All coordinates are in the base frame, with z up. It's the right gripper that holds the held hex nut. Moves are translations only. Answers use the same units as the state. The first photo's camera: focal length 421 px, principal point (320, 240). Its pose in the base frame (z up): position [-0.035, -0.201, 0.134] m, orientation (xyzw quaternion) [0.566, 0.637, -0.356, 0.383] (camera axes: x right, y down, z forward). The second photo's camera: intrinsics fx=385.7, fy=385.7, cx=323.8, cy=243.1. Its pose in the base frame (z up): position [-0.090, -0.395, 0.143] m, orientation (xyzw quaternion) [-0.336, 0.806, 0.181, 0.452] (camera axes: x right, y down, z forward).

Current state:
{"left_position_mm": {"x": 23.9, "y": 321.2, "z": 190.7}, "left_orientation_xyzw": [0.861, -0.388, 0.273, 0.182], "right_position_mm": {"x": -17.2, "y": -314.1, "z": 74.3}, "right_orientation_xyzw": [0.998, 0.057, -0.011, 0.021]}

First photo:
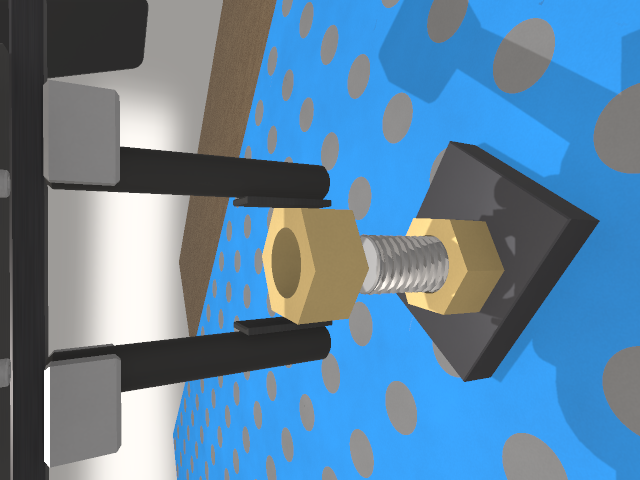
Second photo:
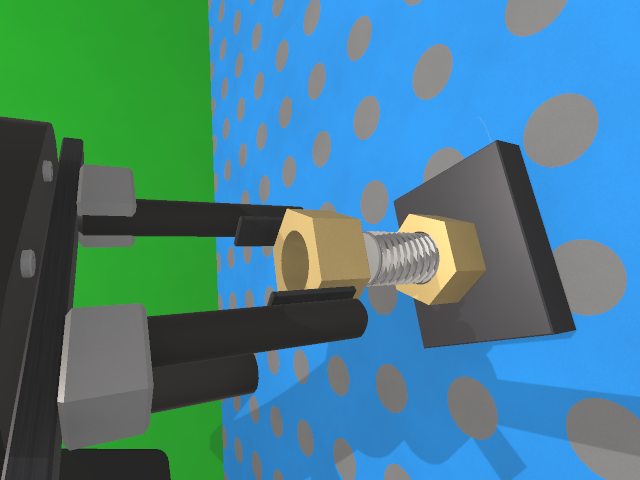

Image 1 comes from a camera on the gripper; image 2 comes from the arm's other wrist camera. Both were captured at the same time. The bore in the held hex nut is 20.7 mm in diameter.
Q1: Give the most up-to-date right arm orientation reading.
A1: [0.998, 0.057, -0.011, 0.021]

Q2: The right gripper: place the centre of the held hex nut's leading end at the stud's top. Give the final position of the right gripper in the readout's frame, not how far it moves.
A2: {"x": -16.0, "y": -314.3, "z": 64.3}
